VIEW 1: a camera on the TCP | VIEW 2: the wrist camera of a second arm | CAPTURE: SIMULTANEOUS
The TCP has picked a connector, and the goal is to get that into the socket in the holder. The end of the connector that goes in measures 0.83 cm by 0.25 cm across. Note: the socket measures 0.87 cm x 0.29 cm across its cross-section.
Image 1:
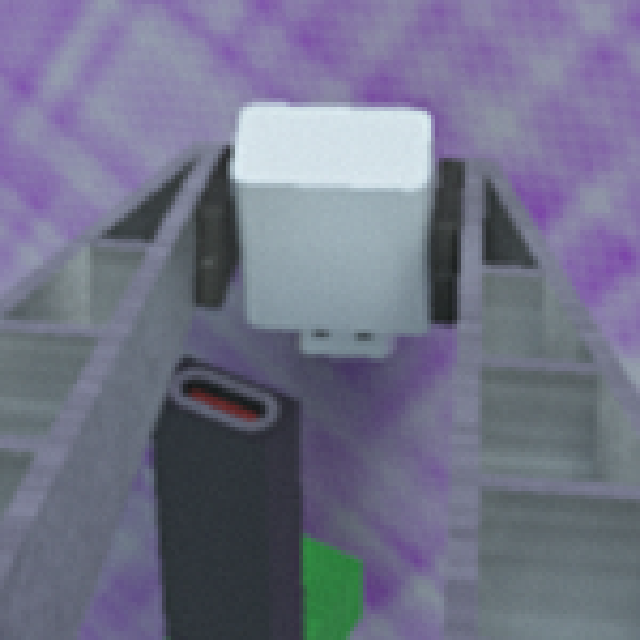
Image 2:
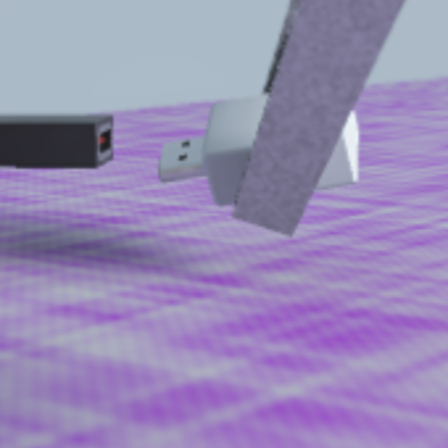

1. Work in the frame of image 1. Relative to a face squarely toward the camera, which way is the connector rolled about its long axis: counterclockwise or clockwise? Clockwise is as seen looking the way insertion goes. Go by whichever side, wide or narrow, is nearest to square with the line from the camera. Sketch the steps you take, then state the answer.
Across its leading end, its midline runs from (298, 343) to (393, 348)
Square to the camera, that would run from (297, 348) to (393, 342)
So it's rolled about 8° clockwise
Final answer: Clockwise

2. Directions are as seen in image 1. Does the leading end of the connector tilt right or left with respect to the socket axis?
Right

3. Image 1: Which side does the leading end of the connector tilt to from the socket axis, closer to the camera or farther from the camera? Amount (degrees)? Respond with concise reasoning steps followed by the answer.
If it were straight, the connector would be seen about 47° from end-on
It's seen about 36° from end-on
Its rear end leans 47 - 36 = 11° closer to the camera, so its leading end points farther from the camera
Final answer: Farther, 11 degrees

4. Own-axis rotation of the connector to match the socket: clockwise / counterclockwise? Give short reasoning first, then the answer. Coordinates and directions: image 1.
Across its leading end, its midline runs from (298, 343) to (393, 348)
Matched to the socket, that would run from (303, 328) to (388, 363)
So it's rolled about 23° counterclockwise
Final answer: Clockwise

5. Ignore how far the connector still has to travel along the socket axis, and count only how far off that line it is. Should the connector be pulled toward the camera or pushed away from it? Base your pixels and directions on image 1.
pushed

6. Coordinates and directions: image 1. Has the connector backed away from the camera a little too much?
No

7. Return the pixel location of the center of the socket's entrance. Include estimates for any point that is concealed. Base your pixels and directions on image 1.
(223, 399)

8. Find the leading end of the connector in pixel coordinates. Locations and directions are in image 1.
(345, 345)

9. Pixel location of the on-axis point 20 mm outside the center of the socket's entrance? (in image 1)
(215, 224)

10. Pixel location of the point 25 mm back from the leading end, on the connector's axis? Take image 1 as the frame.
(332, 148)

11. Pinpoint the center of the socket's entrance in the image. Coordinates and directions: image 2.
(104, 141)

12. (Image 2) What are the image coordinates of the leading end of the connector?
(162, 163)

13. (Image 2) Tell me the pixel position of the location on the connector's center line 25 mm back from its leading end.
(348, 131)

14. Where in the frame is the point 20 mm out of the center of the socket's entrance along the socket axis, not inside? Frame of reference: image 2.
(245, 143)

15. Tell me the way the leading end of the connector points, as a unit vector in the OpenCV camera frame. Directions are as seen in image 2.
[-0.96, 0.17, 0.24]

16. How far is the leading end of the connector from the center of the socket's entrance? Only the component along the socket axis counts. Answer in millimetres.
10.3 mm

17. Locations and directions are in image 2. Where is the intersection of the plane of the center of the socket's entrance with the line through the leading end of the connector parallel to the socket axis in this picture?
(86, 161)

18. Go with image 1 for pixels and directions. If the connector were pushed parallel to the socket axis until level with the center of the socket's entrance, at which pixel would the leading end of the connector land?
(346, 433)
